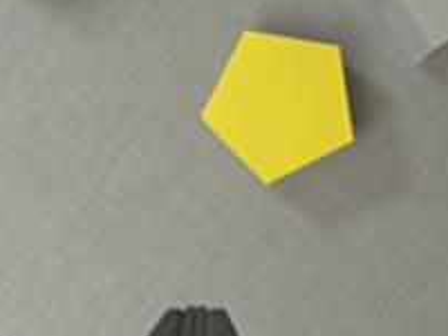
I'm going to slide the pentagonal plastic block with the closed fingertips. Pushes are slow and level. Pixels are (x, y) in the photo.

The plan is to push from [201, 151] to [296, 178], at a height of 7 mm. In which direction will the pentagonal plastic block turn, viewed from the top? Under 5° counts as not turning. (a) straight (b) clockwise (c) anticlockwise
c
